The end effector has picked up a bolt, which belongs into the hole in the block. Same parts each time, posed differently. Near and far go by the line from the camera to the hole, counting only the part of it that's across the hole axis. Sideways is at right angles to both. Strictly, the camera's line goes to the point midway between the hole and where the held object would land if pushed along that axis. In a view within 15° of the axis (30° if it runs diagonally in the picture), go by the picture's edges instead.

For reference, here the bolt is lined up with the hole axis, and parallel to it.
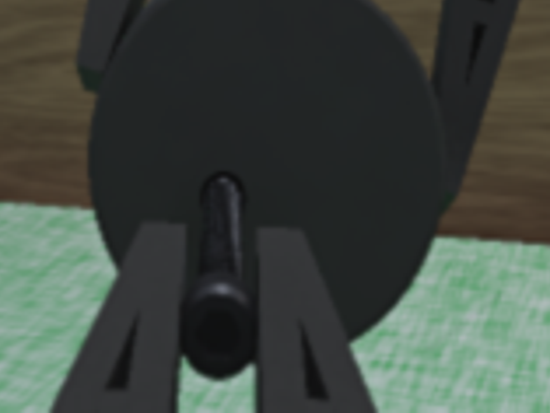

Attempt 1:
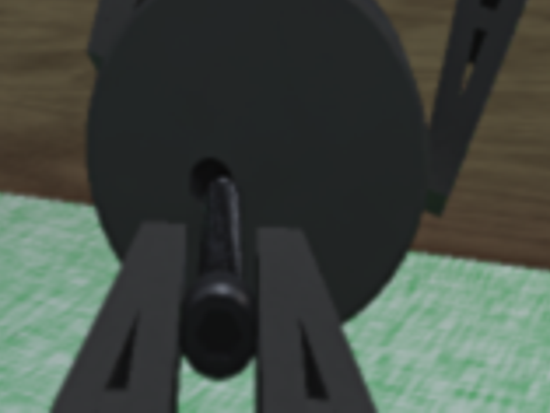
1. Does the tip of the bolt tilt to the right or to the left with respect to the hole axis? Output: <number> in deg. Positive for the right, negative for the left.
-6

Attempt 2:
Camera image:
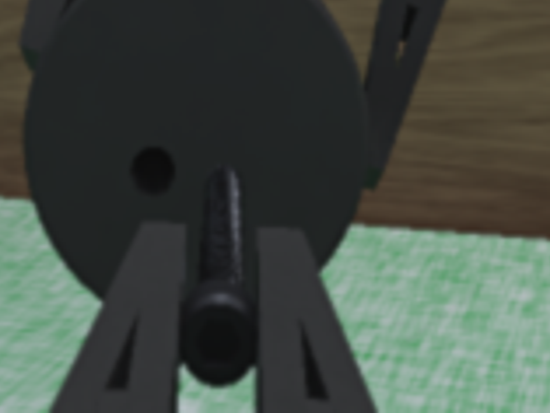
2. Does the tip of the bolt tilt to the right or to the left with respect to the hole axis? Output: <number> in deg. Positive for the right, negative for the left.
0

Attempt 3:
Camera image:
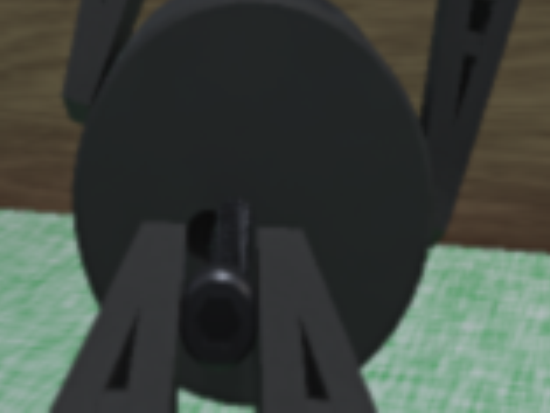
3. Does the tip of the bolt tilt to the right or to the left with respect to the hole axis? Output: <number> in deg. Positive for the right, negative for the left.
2

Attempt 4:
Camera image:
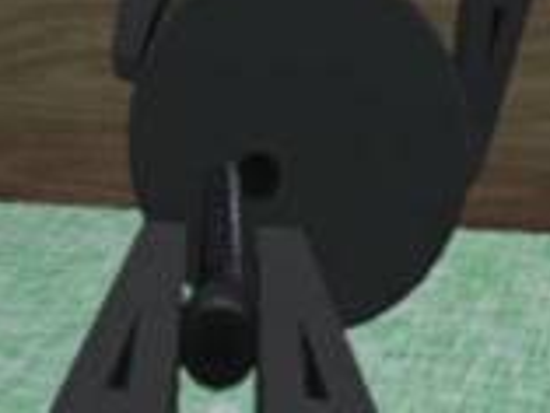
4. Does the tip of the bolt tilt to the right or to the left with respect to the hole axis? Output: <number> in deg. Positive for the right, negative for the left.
0

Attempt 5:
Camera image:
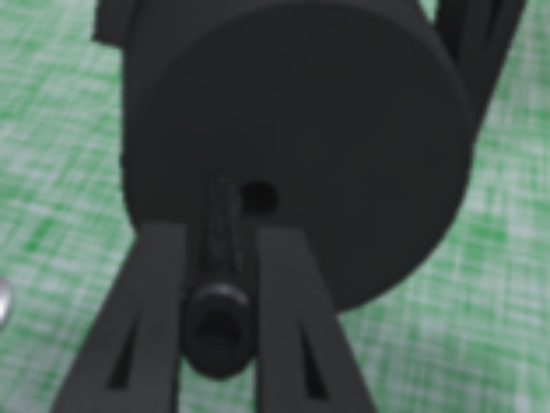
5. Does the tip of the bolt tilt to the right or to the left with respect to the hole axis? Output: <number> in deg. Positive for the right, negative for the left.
2

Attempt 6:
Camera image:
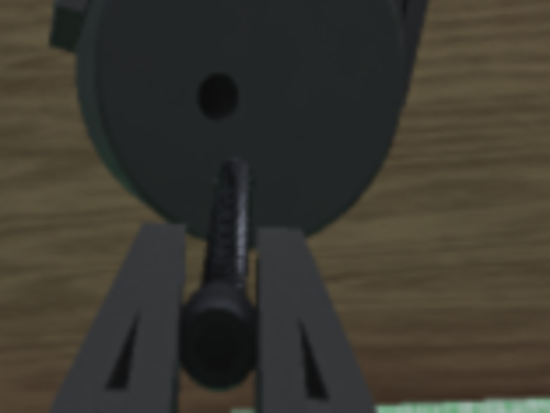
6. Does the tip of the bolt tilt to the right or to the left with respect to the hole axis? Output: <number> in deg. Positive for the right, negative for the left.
16

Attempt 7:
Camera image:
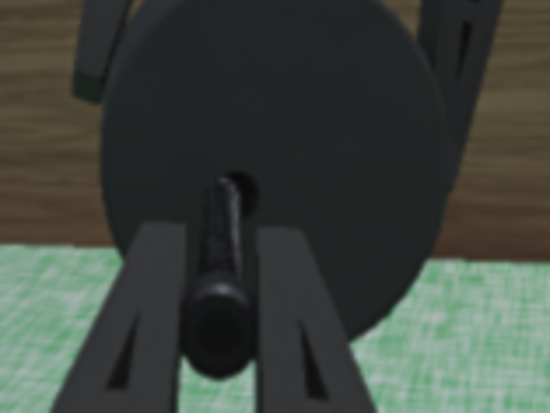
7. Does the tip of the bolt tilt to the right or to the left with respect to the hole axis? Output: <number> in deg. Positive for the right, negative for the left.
7
